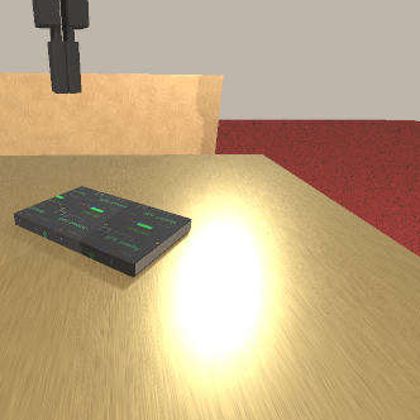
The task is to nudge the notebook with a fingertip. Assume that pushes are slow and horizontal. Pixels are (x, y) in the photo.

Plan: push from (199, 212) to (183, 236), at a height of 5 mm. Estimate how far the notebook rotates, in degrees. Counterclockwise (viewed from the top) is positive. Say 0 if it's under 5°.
-19
